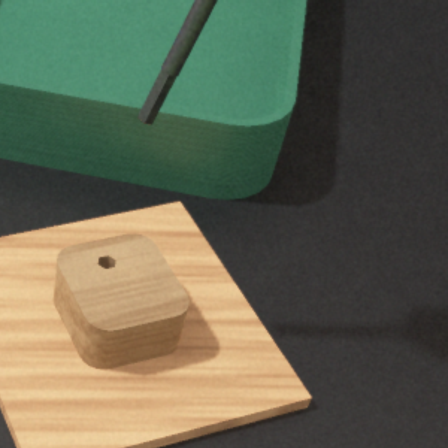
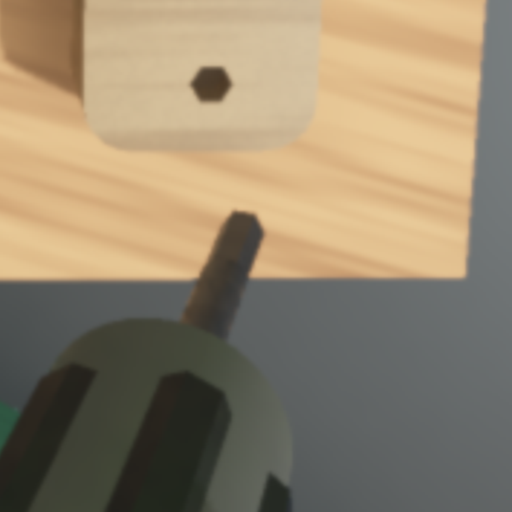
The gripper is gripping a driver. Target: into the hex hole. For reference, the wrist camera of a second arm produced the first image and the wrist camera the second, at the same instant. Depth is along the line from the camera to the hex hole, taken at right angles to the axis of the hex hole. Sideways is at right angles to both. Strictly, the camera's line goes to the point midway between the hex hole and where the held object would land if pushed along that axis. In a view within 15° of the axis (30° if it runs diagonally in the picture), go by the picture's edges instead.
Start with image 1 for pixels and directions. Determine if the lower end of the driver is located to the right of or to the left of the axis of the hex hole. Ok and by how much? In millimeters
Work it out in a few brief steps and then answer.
Tip at [144, 120], hex hole at [106, 262]
Gap along the axis ≈ 33.9 mm
Pushed straight in, it lands at [121, 258]
Its miss has a component of 13.8 px to the right
Scale that way ≈ 4.79 px/mm
Offset = 13.8 / 4.79 = 2.9 mm
So: 2.9 mm right
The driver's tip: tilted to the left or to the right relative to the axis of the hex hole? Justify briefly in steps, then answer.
Tip at [144, 120]
20 mm back along its center line: [197, 16]
If it were straight, that would be at [162, 15]
The difference has a component of 35.4 px to the right
At about 6.1 px/mm, that's 35.4 / 6.1 = 5.8 mm
Its rear end leans asin(5.8 / 20) = 17° that way, so its tip points to the left
So: left
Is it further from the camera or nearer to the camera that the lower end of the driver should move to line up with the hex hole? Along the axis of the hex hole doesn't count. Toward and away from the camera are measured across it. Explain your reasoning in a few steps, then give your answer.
Image 1: tip at [144, 120], hex hole at [106, 262]
Image 2: tip at [243, 227], hex hole at [211, 84]
Let g be the gap along the axis, d the offset away from image 1's camera, and s the offset to the right in image 1
s ≈ 2.9 mm
In image 1 it looks 26.1 mm out along the axis: 0.73 g + 0.68 d - 0.01 s = 26.1
In image 2 it looks -3.1 mm across the axis (right is positive): -0.84 d - 0.55 s = -3.1
Solving: g = 34.1 mm, d = 1.8 mm
So: nearer
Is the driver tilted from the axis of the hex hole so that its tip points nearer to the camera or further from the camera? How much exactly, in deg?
9° nearer
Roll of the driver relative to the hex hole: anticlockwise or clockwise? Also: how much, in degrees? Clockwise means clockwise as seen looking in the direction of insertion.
2° clockwise
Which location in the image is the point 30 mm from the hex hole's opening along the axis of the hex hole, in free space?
[125, 142]
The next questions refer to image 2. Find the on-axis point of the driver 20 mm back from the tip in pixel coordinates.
[200, 338]
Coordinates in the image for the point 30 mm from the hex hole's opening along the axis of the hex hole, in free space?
[277, 205]
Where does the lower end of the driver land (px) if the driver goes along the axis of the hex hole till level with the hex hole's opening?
[175, 86]
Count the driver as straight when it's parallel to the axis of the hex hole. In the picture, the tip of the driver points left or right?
right
